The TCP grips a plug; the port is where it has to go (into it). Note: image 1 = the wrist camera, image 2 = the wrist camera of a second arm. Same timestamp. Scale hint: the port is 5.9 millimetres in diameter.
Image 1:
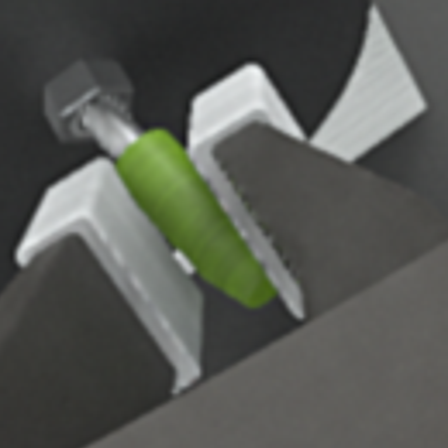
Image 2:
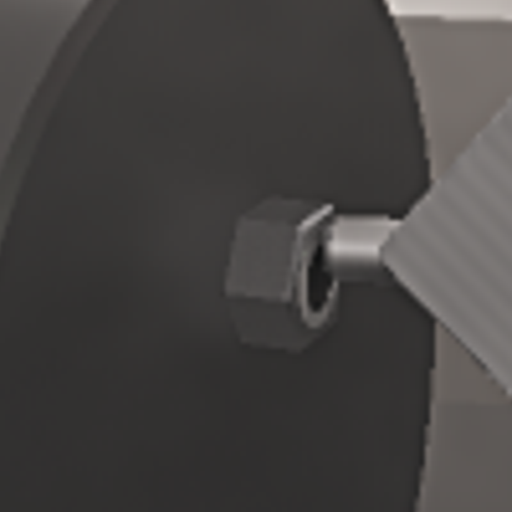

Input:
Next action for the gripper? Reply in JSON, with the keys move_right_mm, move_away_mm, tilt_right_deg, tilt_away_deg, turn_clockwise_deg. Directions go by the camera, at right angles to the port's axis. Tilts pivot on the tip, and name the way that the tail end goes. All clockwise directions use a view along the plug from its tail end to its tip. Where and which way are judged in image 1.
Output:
{"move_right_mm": -0.2, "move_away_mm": 2.6, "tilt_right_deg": -11, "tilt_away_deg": 3, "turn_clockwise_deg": 0}
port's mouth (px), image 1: (98, 116)
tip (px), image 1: (95, 110)
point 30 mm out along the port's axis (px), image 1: (197, 286)
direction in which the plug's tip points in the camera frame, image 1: [-0.60, -0.61, 0.52]
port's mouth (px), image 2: (319, 278)
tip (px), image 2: (327, 248)
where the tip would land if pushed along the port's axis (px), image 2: (322, 247)
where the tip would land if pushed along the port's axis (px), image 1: (94, 107)

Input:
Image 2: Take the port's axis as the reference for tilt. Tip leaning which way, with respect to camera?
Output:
Toward the camera.

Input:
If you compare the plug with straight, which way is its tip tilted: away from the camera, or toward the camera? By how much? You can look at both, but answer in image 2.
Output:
Toward the camera, 10 degrees
